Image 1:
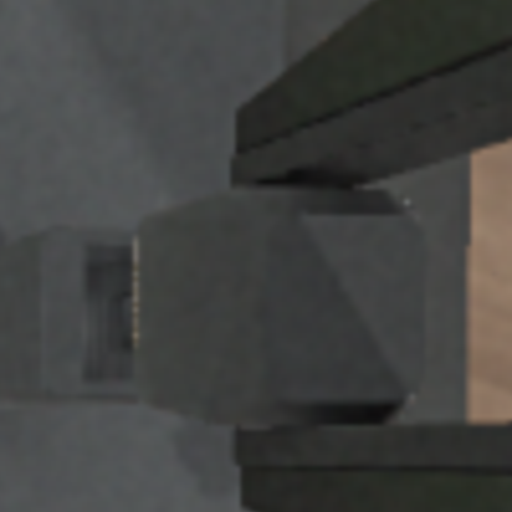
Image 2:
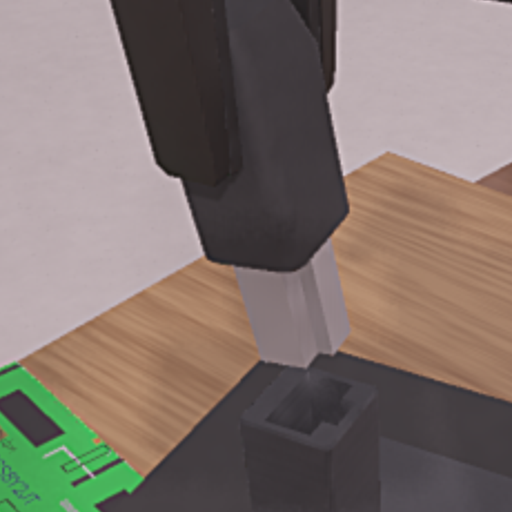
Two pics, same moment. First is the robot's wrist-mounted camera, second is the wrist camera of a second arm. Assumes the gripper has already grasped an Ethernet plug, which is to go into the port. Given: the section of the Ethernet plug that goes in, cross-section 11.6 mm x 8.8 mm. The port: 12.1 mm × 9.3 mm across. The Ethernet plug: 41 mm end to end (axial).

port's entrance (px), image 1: [121, 313]
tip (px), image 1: [172, 310]
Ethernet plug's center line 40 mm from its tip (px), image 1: [339, 308]
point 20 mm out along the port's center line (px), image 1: [209, 294]
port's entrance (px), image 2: [309, 402]
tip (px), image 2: [305, 338]
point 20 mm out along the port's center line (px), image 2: [299, 275]
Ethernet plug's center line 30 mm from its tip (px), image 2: [247, 114]
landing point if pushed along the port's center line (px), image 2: [310, 405]
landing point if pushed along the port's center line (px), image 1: [125, 319]

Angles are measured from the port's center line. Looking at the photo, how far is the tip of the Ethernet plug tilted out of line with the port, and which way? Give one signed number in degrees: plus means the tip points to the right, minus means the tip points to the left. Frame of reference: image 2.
8°

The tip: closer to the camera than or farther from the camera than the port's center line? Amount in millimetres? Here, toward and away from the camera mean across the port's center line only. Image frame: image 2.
closer, 0.7 mm
